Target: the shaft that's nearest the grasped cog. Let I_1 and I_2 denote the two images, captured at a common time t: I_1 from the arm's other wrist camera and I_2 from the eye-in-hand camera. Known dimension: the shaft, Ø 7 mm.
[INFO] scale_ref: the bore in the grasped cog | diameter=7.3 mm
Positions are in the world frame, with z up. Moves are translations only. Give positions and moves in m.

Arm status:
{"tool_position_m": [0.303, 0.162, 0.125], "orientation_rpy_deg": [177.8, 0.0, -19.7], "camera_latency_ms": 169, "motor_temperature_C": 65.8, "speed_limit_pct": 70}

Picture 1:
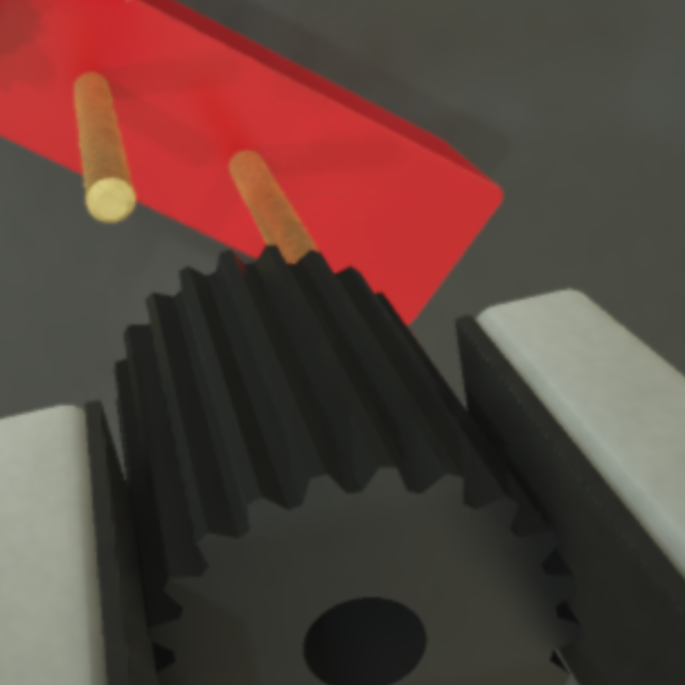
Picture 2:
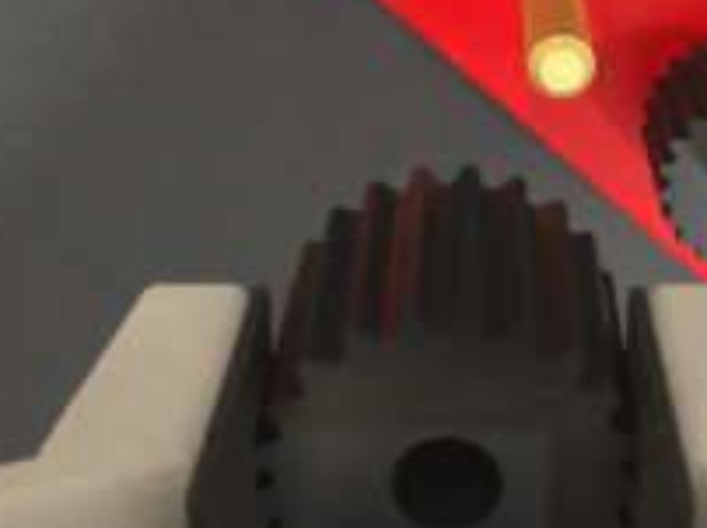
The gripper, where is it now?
[0.303, 0.162, 0.125]

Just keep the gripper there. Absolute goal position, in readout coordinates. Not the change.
[0.303, 0.162, 0.125]
